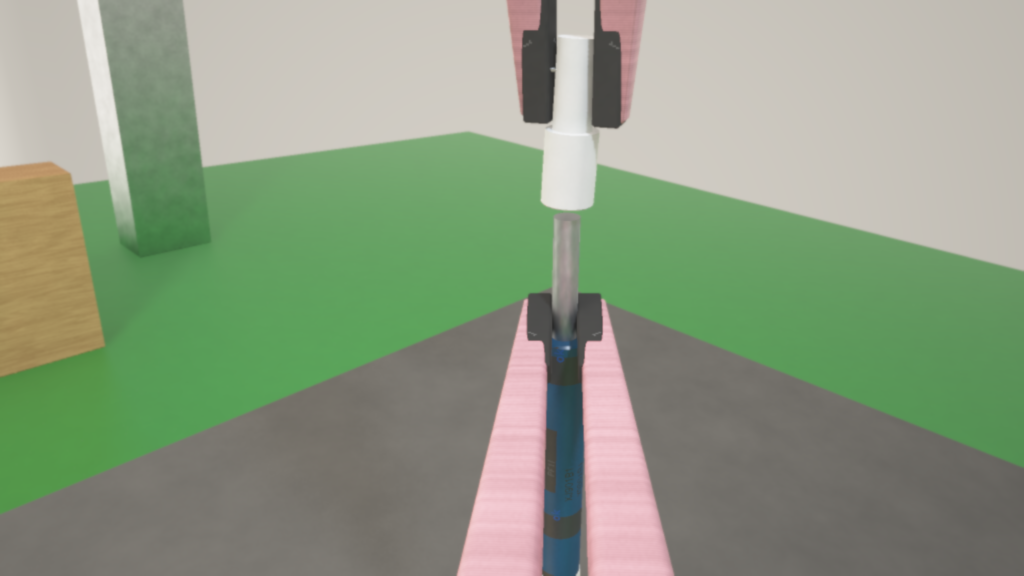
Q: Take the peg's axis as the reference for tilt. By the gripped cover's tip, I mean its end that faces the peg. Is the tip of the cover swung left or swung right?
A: It's swung left.

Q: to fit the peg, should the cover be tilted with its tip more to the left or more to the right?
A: right

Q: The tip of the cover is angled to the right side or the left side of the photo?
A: It is angled to the left side.
